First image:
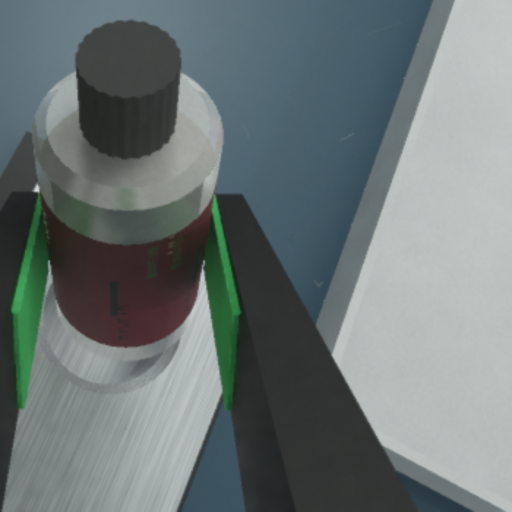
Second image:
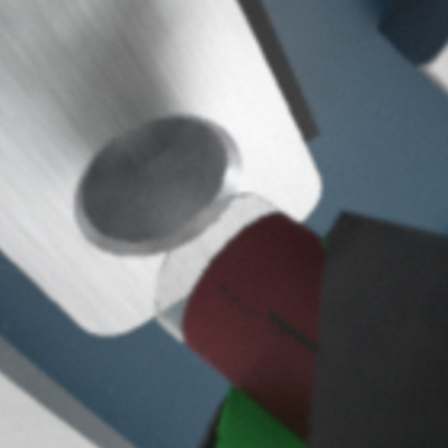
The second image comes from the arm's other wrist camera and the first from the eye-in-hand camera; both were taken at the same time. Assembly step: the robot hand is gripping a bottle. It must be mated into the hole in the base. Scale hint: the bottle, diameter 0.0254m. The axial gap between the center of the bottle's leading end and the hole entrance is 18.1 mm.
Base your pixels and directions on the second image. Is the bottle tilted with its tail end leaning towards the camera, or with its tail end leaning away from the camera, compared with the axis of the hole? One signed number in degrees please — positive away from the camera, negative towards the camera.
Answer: 9
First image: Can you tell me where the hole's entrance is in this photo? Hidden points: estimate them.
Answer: [110, 314]
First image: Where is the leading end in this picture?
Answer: [126, 298]
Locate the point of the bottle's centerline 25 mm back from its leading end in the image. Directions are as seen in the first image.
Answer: [126, 228]
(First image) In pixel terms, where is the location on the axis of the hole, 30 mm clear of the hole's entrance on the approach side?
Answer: [149, 289]
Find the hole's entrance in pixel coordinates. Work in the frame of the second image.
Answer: [160, 190]
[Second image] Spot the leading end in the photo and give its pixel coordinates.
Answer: [206, 255]
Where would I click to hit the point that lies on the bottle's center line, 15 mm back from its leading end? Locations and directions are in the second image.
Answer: [276, 309]
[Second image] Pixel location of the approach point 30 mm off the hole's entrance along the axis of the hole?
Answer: [231, 314]
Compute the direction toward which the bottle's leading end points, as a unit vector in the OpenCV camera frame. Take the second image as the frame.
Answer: [-0.74, -0.53, 0.41]
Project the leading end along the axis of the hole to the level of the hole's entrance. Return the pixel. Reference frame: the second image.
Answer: [165, 185]
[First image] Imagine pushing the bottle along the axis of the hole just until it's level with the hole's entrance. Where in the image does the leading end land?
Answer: [105, 312]
